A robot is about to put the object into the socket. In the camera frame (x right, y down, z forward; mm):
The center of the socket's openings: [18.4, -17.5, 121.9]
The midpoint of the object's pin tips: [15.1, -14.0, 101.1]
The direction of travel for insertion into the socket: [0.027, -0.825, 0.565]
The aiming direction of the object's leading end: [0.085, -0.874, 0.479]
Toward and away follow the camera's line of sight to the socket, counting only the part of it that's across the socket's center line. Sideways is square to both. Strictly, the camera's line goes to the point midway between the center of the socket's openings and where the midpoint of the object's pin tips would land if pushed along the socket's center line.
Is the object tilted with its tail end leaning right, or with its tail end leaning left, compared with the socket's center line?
Left

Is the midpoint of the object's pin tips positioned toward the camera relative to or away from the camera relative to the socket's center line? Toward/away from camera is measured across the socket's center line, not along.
Toward

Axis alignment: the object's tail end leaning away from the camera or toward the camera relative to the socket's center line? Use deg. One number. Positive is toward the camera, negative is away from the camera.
-5.0
